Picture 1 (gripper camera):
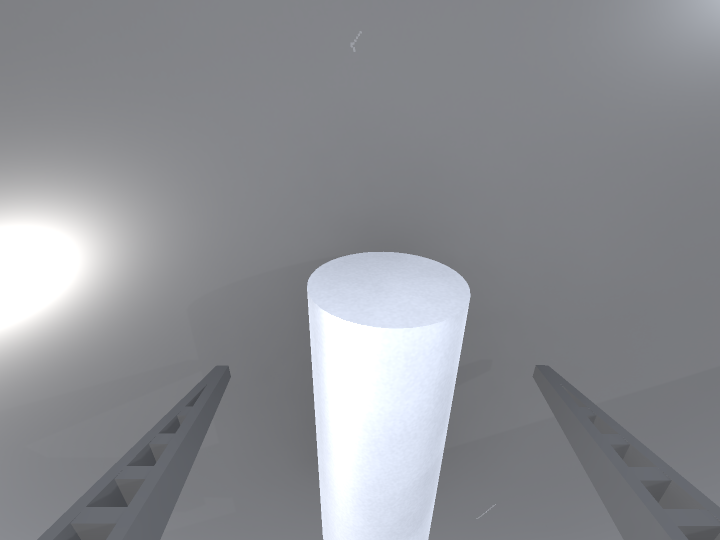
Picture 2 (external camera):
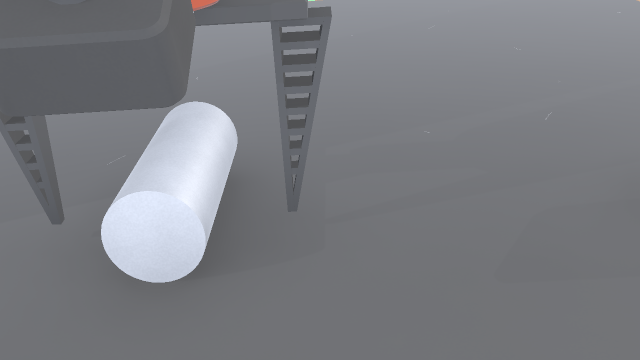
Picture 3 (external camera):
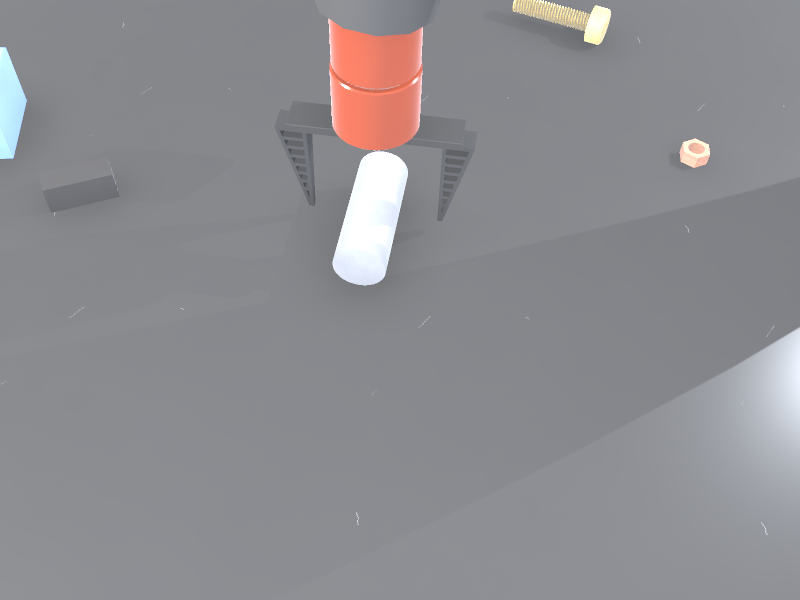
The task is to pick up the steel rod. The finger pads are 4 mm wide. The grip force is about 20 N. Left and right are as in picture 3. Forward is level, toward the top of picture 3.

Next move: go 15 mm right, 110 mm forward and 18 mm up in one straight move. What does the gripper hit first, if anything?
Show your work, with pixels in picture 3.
Path of the gripper's tip: [375, 211] to [397, 91]
Height above the table: 9 mm to 27 mm
Nothing is in the way.
Answer: Nothing
